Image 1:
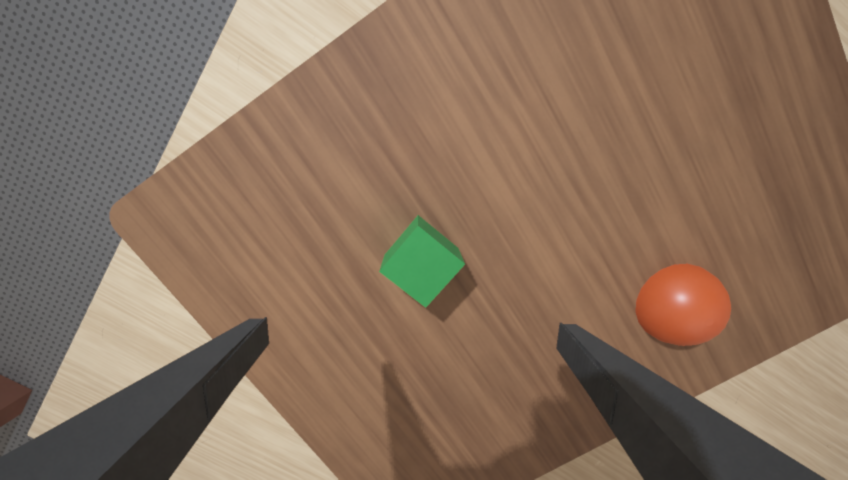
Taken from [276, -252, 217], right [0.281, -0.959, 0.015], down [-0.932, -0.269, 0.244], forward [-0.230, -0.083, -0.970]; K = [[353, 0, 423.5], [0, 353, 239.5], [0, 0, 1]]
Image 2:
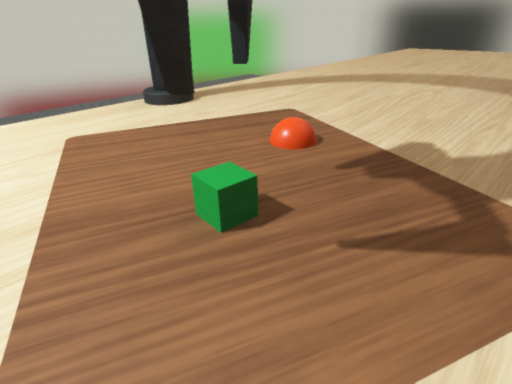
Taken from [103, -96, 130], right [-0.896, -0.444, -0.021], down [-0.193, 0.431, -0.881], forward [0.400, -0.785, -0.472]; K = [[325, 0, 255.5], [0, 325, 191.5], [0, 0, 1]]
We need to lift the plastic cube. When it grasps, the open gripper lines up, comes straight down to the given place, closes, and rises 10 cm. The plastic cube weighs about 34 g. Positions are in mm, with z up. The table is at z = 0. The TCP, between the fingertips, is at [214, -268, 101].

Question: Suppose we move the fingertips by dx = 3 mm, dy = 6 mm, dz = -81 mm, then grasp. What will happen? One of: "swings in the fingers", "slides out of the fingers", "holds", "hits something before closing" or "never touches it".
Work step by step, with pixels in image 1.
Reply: Open fingertips: [316, 254] and [496, 257]
Their height above the table: 20 mm
Way in: clear.
The fingers overlap it by 14 mm from their tips.
Width at the pads: 45 mm
Once gripped, the pads press on it about 10° from head-on.
Weight: about 34 g
Center of mass: [421, 258], 3 mm horizontally from the middle of where it's gripped
The pads can hold that.
Answer: holds

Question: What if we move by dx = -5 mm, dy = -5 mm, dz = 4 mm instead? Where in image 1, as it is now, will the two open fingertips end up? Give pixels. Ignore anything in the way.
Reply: [275, 350] and [568, 355]
